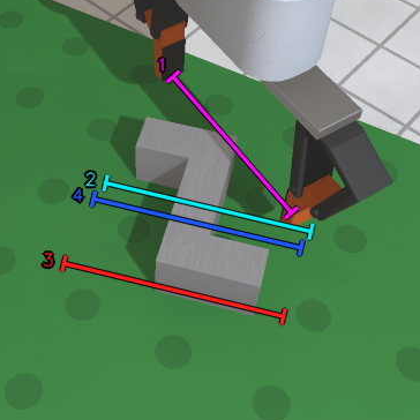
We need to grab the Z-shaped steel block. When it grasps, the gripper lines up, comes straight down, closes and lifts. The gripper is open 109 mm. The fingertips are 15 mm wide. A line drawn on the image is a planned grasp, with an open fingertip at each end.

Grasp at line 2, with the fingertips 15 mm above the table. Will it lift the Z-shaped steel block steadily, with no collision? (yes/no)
yes
